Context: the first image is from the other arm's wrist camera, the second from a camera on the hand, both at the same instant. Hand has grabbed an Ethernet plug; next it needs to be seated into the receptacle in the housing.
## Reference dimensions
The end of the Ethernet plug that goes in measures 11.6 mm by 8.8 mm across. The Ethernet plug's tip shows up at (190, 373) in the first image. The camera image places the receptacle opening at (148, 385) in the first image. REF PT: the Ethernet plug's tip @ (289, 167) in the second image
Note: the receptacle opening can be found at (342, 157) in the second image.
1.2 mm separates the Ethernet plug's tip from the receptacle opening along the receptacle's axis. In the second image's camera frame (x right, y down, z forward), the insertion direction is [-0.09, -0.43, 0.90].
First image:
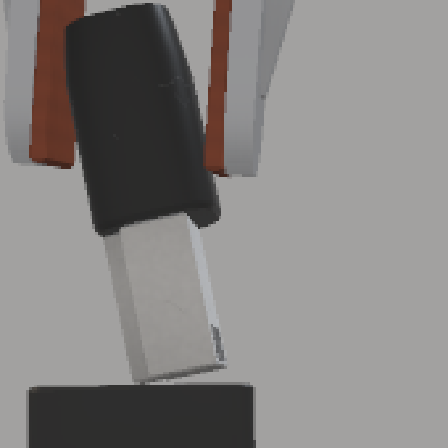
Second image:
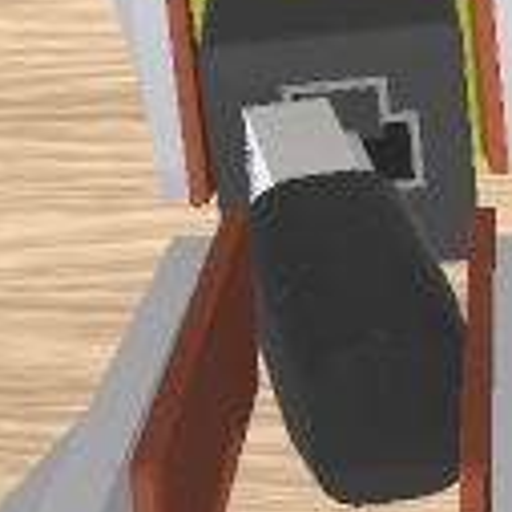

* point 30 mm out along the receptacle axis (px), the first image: (145, 91)
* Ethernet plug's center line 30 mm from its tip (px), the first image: (131, 86)
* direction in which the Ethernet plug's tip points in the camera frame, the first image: [0.20, 0.98, 0.01]
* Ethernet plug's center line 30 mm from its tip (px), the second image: (372, 367)
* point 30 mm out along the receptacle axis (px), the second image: (349, 360)
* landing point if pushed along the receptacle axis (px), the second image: (289, 160)
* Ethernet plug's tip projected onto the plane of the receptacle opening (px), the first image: (190, 384)

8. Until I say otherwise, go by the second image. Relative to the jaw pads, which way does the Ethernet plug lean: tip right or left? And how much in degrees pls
left, 16°

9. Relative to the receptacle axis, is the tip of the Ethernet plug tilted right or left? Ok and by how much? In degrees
left, 11°

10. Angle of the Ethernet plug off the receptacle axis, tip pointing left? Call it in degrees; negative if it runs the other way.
11

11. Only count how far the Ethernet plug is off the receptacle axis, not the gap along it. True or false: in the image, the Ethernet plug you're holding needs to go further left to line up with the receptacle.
False
